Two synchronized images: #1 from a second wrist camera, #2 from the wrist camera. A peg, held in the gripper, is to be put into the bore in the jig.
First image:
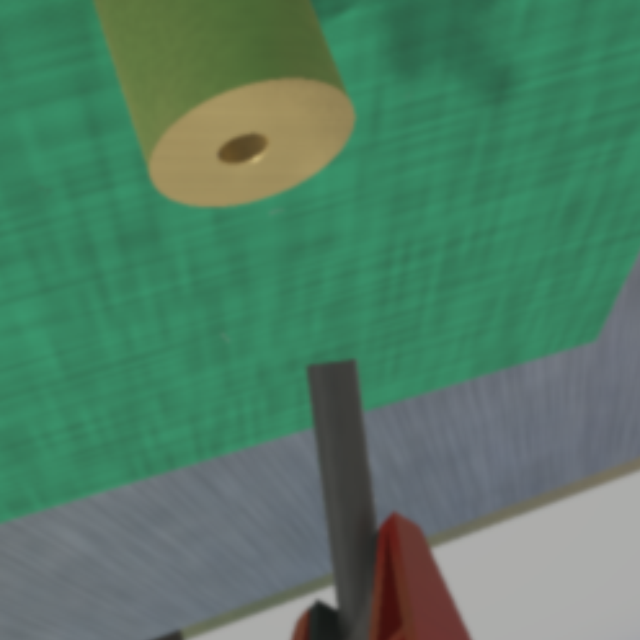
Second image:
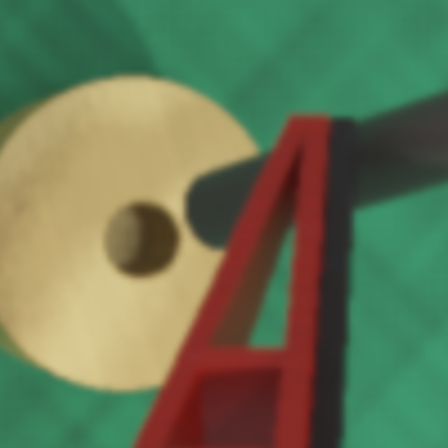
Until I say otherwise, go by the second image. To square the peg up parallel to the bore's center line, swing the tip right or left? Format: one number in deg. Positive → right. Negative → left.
23

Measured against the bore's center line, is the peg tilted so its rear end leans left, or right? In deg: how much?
Right, 23°

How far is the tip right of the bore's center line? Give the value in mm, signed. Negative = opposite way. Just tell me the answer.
0

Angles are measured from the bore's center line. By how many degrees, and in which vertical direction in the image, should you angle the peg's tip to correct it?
10° up

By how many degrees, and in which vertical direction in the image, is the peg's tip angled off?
10° down

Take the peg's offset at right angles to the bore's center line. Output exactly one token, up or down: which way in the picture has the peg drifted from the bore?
up

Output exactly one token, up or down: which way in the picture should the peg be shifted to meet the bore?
down

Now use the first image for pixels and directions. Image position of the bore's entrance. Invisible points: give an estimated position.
[243, 150]

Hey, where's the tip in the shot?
[330, 361]

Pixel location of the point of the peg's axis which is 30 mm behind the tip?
[359, 584]

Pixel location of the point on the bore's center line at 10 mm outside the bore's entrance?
[264, 209]

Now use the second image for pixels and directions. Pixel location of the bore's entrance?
[143, 239]

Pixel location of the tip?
[216, 210]

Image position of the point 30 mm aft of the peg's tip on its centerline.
[440, 139]

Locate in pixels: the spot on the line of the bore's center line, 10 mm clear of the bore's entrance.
[162, 240]

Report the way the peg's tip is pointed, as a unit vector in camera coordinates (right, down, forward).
[-0.64, 0.32, 0.70]

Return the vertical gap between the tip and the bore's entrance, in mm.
34 mm

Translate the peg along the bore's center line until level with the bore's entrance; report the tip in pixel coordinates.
[144, 212]

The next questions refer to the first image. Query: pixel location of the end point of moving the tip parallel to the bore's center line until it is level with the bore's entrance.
[255, 154]

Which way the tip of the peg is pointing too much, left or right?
It points too much to the right.

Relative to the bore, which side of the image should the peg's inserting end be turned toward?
Left
